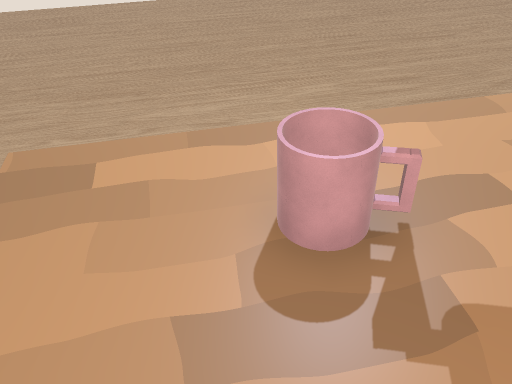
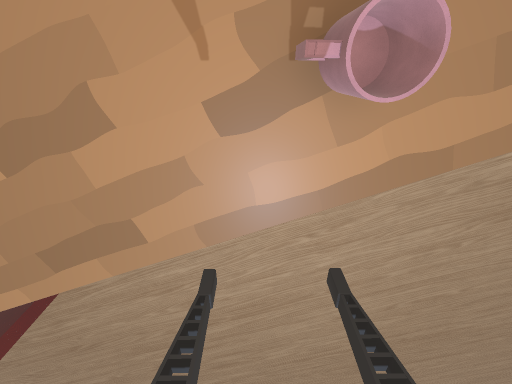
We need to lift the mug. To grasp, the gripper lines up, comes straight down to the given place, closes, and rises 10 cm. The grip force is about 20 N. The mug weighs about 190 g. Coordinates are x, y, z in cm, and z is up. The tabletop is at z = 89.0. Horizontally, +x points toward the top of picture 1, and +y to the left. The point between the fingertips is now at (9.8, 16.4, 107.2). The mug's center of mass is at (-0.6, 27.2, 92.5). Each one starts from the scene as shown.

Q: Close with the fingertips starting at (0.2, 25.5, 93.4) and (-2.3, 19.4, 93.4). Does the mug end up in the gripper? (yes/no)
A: yes

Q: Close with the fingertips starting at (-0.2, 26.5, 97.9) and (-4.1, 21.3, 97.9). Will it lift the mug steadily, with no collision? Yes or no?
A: No

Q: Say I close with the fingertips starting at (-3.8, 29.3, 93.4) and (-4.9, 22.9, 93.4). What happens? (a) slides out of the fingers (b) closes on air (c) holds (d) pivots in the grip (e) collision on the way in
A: e

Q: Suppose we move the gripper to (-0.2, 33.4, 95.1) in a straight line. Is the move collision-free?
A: Yes

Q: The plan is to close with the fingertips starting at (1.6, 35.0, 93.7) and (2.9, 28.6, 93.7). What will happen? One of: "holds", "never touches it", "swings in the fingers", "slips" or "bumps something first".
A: bumps something first

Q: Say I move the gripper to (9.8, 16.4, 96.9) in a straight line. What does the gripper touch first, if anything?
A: Nothing

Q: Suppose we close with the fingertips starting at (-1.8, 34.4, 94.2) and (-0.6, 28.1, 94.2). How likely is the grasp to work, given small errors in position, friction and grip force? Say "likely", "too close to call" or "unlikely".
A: likely
